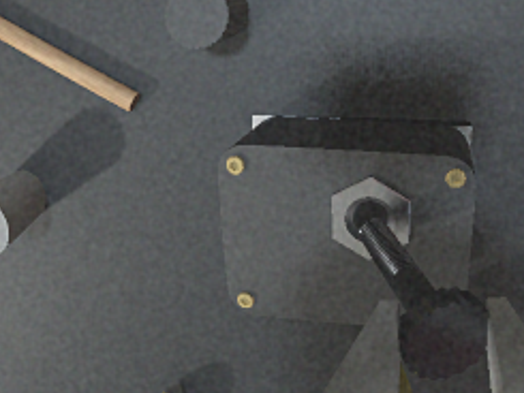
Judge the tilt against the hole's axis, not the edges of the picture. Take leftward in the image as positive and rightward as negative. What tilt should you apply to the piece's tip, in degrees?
-24°
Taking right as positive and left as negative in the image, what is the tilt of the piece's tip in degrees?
-24°
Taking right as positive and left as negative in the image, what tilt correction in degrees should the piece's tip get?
24°
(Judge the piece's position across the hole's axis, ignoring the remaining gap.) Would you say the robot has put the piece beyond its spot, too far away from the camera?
Yes
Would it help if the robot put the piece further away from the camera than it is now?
No
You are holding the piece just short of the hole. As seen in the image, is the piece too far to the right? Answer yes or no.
Yes
